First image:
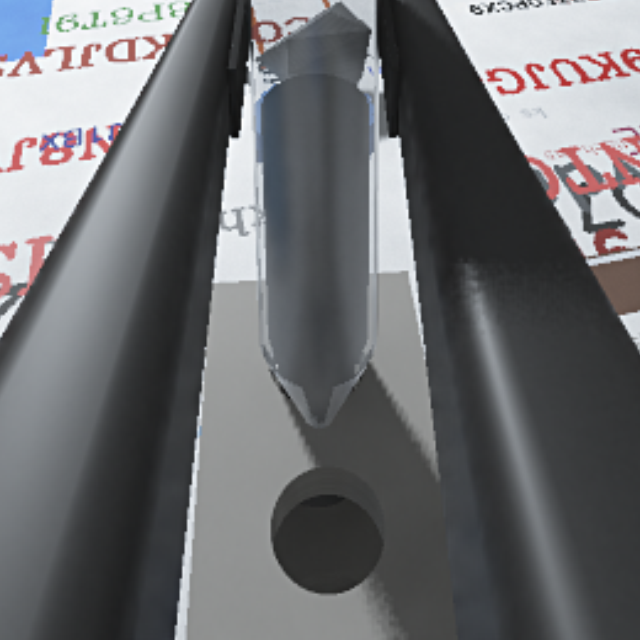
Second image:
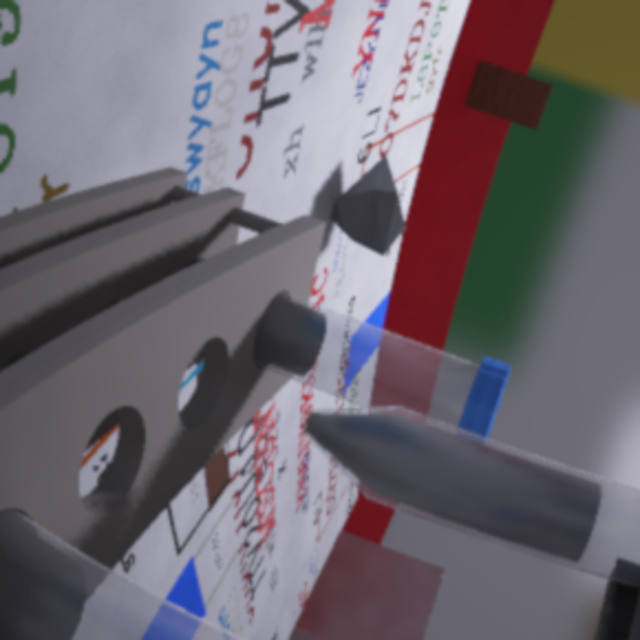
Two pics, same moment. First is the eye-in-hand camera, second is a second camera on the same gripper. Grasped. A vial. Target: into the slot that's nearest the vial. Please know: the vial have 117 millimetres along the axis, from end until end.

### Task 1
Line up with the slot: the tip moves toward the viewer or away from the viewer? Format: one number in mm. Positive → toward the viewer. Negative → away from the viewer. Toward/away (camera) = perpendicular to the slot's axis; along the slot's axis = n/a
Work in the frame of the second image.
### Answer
-1
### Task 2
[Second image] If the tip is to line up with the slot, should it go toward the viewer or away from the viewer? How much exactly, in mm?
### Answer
Away, 1 mm
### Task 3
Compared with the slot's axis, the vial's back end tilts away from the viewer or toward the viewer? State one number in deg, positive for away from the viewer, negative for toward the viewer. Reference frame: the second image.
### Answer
0
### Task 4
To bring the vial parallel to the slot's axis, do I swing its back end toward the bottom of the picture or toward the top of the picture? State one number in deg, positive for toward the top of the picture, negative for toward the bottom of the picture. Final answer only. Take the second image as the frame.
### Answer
0
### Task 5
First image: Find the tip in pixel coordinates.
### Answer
(319, 414)
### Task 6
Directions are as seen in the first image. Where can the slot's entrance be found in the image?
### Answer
(327, 526)
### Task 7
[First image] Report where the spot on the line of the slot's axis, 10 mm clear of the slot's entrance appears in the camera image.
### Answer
(327, 486)
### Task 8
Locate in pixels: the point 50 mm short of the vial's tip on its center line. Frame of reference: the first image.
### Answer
(316, 182)
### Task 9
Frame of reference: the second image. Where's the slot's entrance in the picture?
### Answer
(204, 383)
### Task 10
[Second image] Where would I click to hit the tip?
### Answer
(306, 421)
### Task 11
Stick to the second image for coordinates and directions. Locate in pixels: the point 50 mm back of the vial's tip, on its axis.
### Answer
(522, 502)
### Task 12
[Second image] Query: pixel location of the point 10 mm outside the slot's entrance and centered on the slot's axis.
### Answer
(240, 399)
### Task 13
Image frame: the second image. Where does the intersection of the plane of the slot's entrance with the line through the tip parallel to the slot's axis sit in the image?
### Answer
(205, 378)
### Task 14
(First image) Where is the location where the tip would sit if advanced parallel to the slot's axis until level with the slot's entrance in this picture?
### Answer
(320, 525)
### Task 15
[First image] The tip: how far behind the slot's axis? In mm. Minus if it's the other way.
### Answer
0
